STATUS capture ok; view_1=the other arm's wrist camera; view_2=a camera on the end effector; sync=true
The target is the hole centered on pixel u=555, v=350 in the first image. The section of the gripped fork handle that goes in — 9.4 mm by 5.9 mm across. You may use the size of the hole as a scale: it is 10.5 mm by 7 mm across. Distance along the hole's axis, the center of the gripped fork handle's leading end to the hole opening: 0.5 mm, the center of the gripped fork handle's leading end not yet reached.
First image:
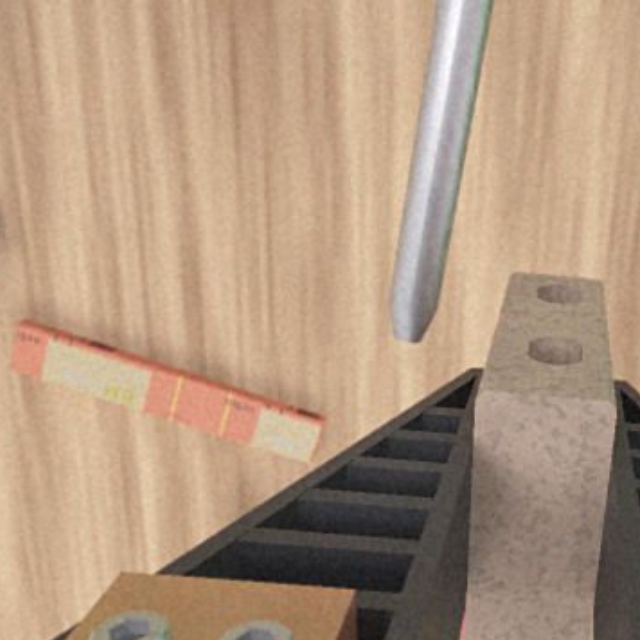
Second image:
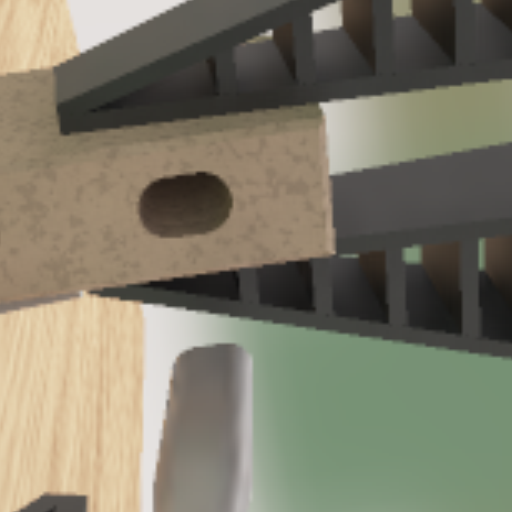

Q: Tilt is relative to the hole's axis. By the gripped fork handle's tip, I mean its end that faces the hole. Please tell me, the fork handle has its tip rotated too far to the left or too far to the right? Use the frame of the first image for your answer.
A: Too far to the left.
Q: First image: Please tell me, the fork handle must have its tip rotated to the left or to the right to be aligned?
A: To the right.
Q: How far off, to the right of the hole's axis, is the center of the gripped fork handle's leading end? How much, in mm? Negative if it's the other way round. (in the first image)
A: -18.7
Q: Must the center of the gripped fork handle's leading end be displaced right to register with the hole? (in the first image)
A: yes
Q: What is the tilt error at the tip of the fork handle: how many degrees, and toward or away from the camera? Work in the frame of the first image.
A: 5° toward the camera
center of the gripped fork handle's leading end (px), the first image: [408, 336]
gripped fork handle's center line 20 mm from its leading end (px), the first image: [436, 174]
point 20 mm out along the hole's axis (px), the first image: [569, 189]
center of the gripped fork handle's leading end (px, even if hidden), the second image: [213, 359]
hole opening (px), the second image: [185, 205]
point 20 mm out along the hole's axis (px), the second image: [198, 271]
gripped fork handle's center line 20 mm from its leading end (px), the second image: [208, 414]
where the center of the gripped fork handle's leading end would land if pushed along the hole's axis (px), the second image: [213, 358]
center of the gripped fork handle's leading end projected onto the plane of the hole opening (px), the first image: [408, 340]
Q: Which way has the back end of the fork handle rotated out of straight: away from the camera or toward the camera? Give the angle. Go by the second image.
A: Toward the camera, 9°
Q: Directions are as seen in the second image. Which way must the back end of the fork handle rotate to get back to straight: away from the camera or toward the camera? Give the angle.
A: Away from the camera, 9°
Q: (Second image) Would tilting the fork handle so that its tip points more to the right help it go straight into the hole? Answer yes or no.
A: no
